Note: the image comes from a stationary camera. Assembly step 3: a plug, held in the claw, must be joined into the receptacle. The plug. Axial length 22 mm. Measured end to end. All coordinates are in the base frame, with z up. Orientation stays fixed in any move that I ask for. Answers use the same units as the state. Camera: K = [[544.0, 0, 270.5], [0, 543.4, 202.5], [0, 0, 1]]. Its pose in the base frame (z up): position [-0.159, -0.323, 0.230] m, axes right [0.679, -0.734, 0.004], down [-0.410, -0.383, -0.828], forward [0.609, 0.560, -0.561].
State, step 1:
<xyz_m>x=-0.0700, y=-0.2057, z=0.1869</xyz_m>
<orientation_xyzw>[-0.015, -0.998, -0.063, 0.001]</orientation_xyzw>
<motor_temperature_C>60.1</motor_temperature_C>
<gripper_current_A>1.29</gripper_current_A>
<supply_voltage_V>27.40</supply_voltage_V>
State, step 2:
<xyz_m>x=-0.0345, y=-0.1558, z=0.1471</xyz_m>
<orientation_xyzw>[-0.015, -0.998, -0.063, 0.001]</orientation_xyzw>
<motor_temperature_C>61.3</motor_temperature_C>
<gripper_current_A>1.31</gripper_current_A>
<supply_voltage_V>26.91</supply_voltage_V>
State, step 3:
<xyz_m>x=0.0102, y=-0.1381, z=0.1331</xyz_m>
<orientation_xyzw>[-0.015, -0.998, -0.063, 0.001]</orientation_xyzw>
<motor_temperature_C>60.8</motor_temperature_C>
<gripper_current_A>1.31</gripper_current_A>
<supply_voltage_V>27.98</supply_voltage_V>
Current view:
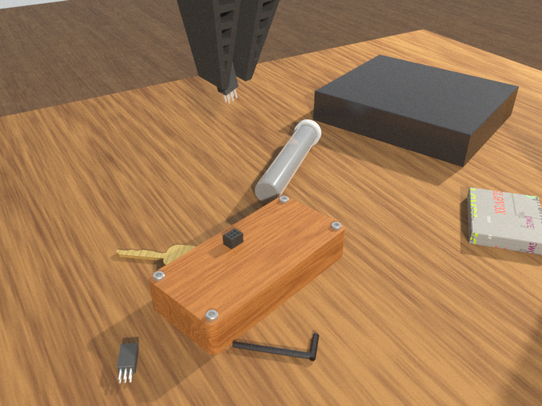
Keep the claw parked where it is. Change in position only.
x=0.0000, y=0.0000, z=0.0000
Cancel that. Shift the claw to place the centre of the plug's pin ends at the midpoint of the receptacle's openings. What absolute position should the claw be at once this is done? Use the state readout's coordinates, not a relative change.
x=0.0135, y=-0.1313, z=0.0432
